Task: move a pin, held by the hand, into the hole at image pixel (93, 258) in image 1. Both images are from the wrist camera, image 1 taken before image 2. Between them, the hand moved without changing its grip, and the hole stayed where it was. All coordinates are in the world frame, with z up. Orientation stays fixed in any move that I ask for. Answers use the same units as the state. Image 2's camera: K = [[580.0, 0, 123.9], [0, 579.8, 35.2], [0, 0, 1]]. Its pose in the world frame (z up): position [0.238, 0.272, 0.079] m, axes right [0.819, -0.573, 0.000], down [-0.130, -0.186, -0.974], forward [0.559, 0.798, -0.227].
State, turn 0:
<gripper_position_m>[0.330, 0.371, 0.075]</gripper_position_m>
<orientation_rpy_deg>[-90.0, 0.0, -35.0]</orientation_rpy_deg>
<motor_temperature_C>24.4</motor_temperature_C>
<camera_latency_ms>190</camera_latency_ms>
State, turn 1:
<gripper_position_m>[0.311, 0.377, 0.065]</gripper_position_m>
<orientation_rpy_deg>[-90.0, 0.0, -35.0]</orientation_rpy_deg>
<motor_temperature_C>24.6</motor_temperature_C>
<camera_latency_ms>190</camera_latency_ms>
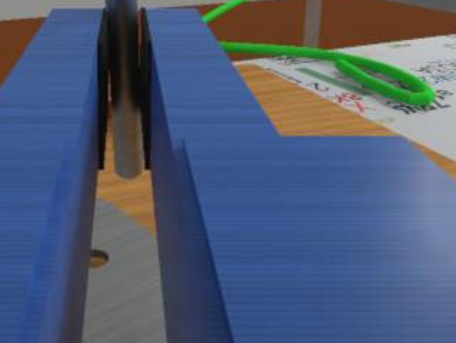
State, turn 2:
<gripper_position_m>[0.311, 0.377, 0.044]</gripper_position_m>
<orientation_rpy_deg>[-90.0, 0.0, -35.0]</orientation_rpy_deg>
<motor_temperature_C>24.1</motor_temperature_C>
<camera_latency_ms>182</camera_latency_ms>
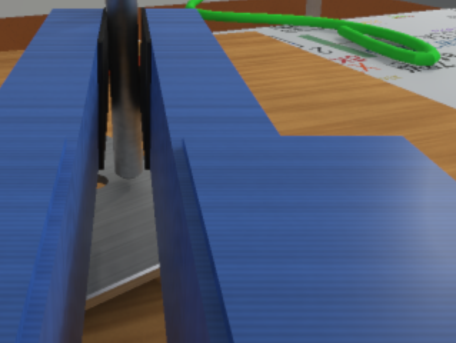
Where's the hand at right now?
[0.311, 0.377, 0.044]
